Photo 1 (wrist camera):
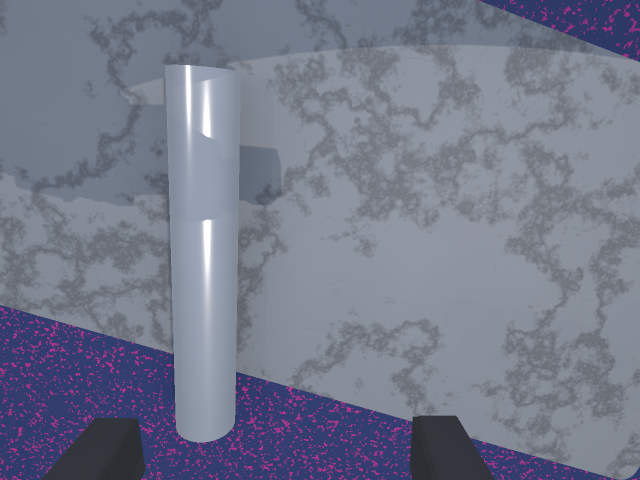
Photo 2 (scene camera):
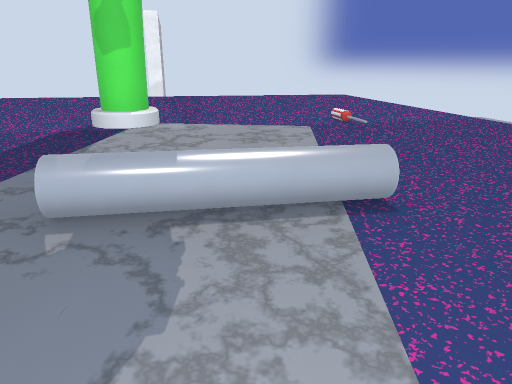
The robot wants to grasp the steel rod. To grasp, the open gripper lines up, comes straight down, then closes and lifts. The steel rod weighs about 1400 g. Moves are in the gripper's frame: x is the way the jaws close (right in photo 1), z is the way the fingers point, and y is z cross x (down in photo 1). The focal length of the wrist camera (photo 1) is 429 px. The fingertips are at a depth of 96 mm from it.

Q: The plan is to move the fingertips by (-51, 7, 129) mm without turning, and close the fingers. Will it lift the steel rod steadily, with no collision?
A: No.

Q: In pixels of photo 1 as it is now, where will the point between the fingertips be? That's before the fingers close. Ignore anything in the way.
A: (201, 272)
